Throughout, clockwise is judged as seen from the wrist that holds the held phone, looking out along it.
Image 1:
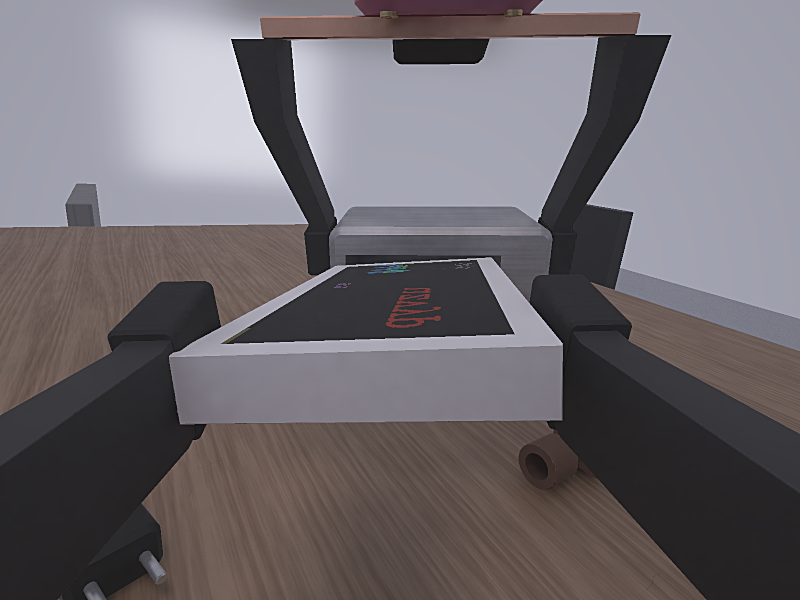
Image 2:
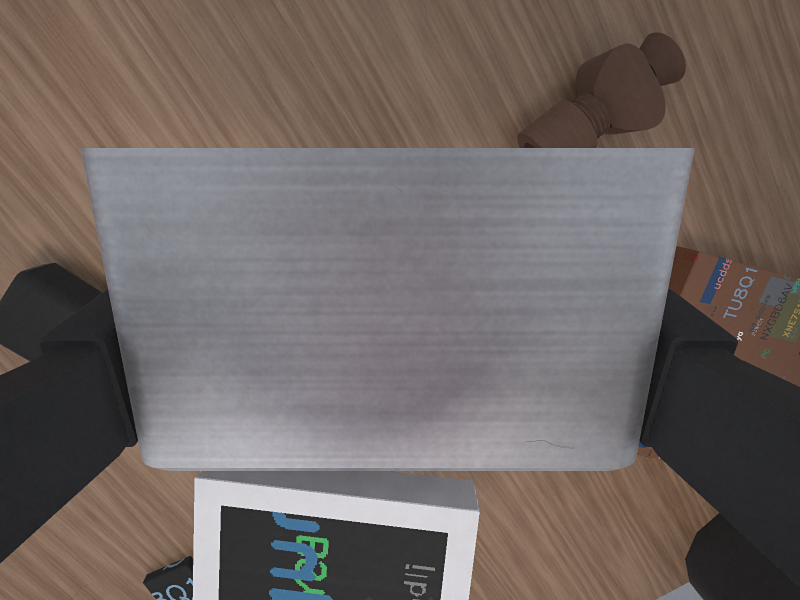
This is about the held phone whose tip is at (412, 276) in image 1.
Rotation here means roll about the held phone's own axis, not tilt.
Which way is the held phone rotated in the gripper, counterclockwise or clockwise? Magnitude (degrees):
counterclockwise, 3°

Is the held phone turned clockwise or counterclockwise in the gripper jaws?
counterclockwise

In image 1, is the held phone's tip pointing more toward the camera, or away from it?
away
